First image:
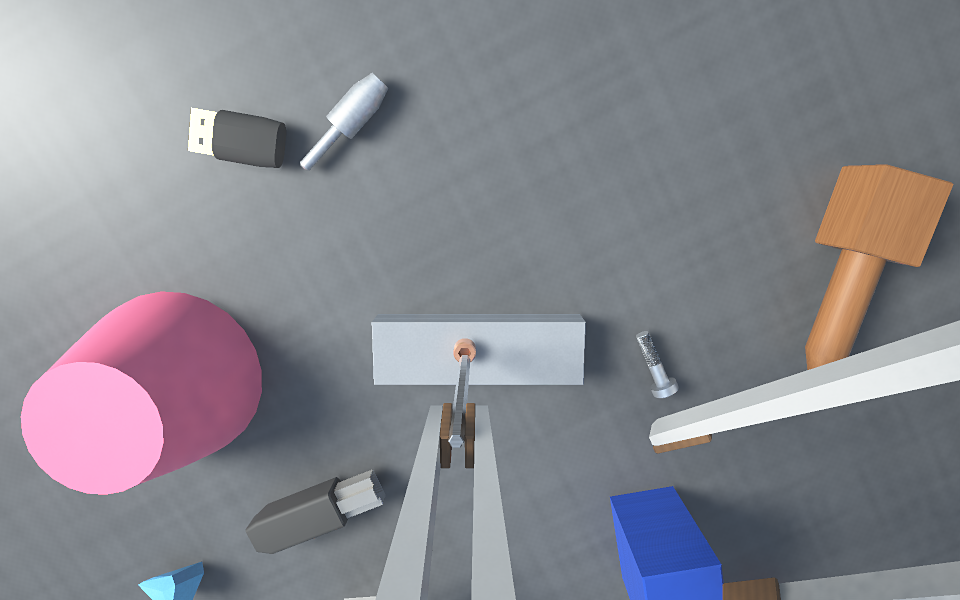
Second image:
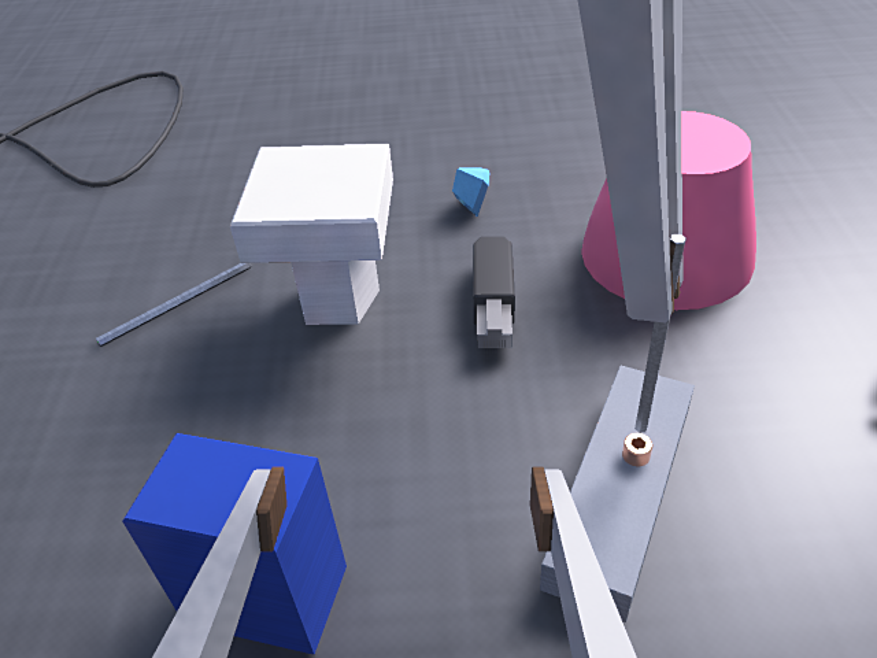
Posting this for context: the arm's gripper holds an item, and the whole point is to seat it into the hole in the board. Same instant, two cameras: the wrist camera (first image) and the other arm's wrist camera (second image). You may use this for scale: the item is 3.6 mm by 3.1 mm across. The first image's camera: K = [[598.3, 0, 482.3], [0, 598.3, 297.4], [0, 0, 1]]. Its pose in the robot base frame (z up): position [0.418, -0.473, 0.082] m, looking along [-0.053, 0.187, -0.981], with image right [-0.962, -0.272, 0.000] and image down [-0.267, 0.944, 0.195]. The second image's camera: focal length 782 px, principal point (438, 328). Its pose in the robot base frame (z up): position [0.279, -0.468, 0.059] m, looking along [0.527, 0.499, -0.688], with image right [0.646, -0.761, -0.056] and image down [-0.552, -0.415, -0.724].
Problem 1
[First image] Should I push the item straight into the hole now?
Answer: Yes. It's lined up and straight, so push it straight in.

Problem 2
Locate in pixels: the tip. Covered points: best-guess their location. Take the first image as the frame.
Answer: (464, 359)

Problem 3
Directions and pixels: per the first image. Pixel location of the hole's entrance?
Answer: (464, 353)

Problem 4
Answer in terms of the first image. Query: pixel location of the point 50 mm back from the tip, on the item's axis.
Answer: (458, 419)

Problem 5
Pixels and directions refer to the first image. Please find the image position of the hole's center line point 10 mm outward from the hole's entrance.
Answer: (463, 362)

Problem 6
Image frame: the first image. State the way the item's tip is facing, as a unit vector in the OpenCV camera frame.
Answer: [0.00, -0.19, 0.98]

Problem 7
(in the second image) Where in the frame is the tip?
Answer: (641, 428)

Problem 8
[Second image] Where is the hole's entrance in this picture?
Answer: (638, 443)

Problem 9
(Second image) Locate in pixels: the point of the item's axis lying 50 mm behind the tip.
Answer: (669, 284)

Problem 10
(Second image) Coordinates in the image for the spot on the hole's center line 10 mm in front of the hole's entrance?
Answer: (643, 419)

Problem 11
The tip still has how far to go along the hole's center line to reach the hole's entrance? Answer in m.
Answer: 0.007 m

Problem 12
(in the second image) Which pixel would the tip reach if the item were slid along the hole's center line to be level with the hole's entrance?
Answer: (638, 444)

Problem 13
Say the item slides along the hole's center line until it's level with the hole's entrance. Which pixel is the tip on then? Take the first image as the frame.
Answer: (465, 353)

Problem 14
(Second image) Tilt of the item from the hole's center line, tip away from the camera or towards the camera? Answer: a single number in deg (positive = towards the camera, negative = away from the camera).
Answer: 0

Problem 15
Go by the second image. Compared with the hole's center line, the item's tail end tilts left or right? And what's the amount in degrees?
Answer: 0°
